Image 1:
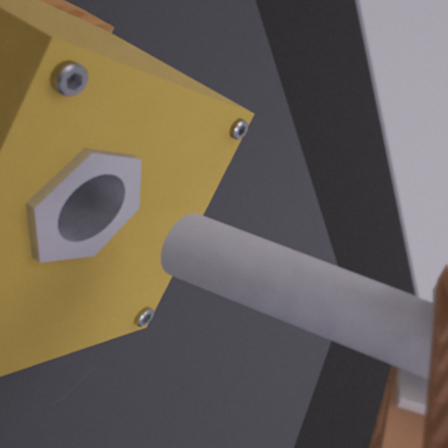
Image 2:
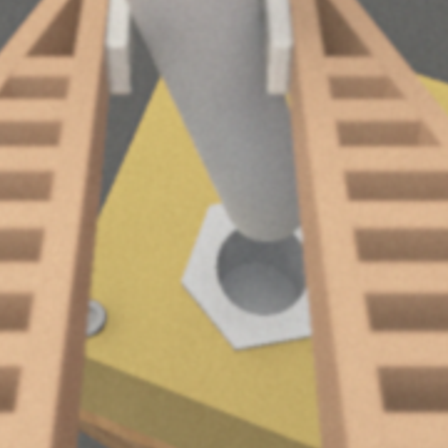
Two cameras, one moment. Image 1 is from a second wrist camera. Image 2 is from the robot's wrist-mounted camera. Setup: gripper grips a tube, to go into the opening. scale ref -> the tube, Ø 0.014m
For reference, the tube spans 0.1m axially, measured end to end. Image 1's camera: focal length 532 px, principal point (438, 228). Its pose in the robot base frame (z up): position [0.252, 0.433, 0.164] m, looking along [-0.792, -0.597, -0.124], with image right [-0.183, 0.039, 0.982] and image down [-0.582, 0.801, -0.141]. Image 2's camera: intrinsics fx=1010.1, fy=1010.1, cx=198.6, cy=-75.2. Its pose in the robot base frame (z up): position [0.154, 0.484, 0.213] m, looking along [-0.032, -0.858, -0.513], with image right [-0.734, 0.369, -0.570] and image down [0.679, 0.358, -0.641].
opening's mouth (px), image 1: (93, 208)
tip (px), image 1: (185, 244)
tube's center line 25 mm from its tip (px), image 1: (288, 284)
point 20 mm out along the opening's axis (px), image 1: (172, 255)
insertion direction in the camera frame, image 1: [-0.87, -0.49, 0.08]
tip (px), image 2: (268, 197)
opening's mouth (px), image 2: (262, 267)
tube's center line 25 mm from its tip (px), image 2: (243, 131)
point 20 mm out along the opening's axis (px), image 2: (269, 225)
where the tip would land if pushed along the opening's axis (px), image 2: (262, 238)
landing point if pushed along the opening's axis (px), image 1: (113, 201)

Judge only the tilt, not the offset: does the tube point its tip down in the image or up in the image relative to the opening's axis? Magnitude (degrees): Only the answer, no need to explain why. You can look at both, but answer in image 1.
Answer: down, 8.2 deg

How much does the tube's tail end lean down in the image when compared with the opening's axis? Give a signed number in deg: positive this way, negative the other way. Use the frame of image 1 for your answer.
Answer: -8.2

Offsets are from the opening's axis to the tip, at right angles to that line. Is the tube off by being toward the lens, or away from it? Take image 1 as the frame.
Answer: Away from the lens, 3.8 mm.

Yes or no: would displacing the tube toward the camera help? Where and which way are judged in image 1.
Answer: Yes

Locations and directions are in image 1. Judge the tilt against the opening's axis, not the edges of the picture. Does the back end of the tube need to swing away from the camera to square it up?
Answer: Yes

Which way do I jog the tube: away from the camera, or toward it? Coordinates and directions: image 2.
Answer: toward
